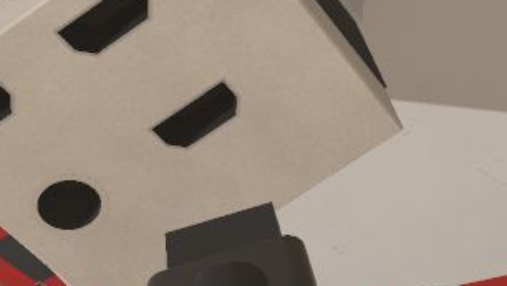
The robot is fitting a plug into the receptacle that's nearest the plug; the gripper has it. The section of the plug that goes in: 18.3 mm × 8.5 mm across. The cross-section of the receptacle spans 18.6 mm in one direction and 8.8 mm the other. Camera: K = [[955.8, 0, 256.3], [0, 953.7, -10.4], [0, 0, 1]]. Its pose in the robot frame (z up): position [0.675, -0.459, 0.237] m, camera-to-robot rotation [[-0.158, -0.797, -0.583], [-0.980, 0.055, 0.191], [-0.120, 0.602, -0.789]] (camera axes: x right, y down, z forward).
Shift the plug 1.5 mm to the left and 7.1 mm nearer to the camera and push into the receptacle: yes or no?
No. That move goes the wrong way. Swing the plug's rear end 3° further from the camera, pivoting on its tip. Turn it 20° anticlockwise, as seen from its rear end. Shift the plug 1.5 mm to the left and 7.1 mm further from the camera. Then slide it straight in.

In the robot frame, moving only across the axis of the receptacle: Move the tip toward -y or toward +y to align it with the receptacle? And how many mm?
1.7 mm +y

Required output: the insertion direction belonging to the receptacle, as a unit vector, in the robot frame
[-0.13, 0.28, -0.95]

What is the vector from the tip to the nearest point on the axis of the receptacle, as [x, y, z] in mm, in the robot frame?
[-6.9, 1.7, 1.5]

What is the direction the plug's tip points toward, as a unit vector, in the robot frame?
[-0.19, 0.27, -0.94]

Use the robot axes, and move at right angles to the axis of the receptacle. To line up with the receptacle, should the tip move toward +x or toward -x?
-x

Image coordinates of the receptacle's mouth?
x=199, y=118

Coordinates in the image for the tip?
x=225, y=235

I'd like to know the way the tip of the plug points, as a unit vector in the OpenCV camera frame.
[-0.12, -0.40, 0.91]

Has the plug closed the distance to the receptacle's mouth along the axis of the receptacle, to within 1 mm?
no

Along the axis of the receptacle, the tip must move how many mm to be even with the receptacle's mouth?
45.0 mm

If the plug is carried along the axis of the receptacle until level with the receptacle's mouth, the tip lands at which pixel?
x=201, y=89
